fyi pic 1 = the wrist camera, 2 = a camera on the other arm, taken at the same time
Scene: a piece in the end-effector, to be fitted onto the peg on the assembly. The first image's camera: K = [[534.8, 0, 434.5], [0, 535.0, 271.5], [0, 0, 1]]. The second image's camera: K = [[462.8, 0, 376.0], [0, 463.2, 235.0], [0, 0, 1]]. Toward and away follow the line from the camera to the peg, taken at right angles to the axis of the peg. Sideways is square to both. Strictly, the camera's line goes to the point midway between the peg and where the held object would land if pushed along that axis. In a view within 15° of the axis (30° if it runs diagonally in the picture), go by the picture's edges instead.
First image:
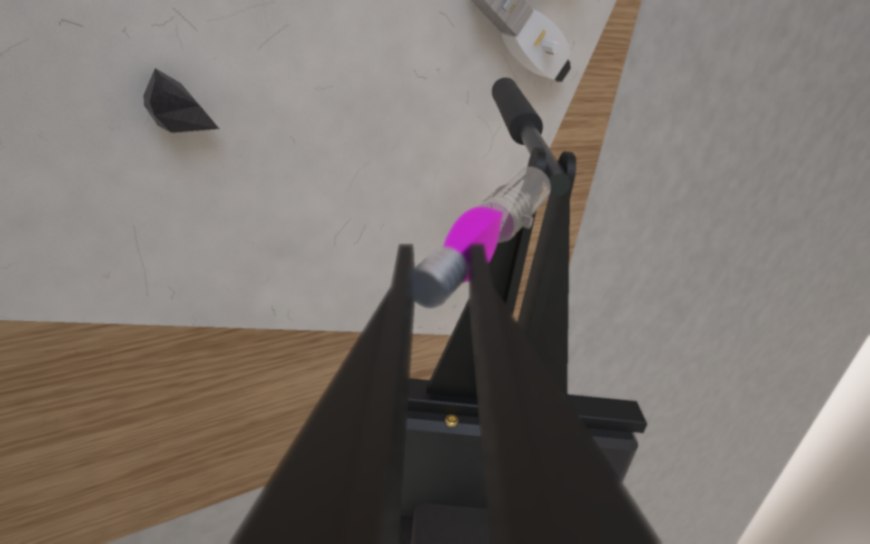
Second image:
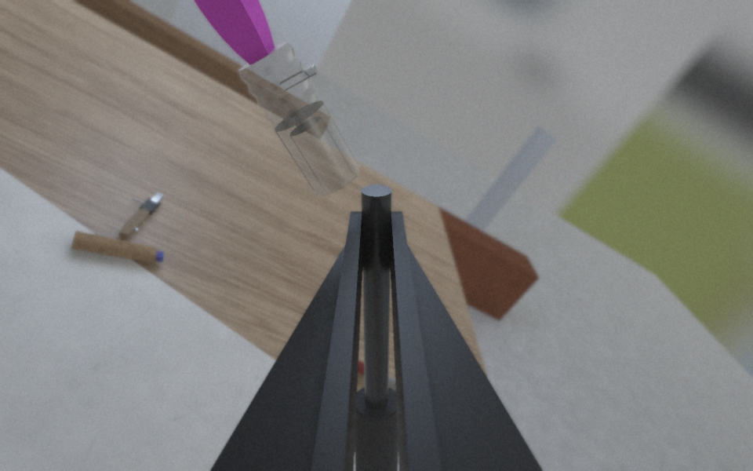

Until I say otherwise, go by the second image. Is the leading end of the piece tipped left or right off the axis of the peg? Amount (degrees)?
27 degrees right
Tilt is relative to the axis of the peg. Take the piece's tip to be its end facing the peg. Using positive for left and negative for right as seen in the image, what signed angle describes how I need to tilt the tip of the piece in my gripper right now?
27°
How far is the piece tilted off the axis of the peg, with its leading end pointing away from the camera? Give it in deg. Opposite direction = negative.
3
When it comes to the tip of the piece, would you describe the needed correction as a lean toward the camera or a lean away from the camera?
Toward
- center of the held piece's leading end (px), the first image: (531, 186)
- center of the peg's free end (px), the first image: (558, 184)
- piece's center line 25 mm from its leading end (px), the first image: (498, 218)
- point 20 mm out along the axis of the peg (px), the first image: (574, 211)
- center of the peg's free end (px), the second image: (376, 190)
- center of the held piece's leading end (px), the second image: (337, 180)
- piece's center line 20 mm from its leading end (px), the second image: (286, 95)
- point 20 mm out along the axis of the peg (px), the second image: (376, 95)
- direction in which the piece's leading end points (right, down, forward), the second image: [0.45, 0.75, 0.48]
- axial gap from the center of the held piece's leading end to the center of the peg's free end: 2.5 mm
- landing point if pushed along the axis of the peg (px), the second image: (338, 191)
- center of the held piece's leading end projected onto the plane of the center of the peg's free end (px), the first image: (529, 183)
